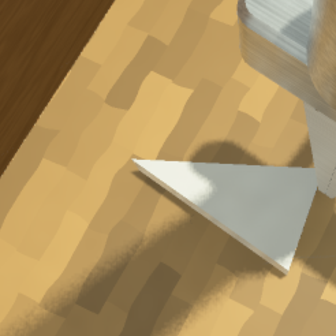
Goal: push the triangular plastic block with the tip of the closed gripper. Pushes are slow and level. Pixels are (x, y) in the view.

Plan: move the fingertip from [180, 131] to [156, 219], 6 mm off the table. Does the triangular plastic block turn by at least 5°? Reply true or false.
true
